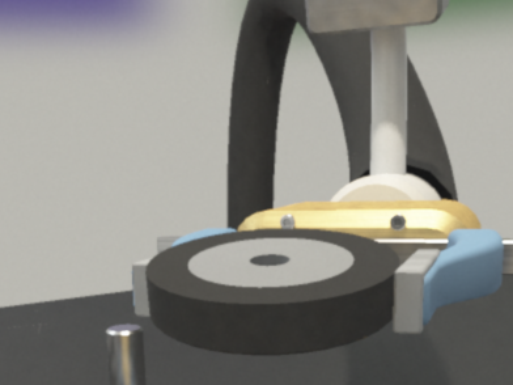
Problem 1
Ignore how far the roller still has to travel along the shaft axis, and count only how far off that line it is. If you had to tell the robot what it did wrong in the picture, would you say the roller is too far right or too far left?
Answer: I'd say it's too far right.
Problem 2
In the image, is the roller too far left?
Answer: No
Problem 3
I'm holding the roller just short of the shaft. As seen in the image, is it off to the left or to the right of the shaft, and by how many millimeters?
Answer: To the right, 34 mm
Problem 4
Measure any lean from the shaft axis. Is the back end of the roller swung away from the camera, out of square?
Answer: No
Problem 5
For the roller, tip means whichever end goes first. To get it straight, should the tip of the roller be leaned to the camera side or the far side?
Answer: Lean it 9° to the camera side.
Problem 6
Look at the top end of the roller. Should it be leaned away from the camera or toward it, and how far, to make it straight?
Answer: Away from the camera, 9 degrees
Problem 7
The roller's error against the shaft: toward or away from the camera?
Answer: Toward
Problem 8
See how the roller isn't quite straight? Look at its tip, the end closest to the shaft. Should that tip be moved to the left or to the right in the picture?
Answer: Left
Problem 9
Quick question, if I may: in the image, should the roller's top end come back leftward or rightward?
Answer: It should come back 2° rightward.
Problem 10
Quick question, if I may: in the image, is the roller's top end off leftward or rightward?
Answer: It is off 2° leftward.
